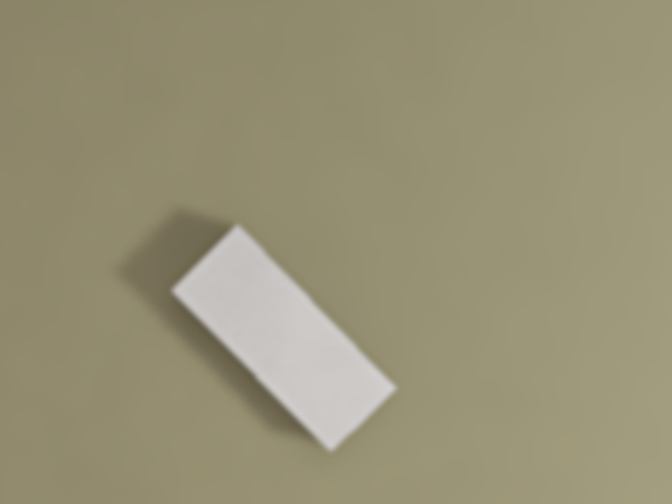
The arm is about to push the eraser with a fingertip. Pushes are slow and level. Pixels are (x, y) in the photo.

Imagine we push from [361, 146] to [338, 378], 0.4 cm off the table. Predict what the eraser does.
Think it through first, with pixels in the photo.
In the photo, it goes mostly down.
The center of mass is at [283, 338].
The push's line passes right of the center of mass.
Pushing down, right of the center of mass, turns it clockwise.
Answer: It slides, and turns clockwise by about 30° (seen from above).
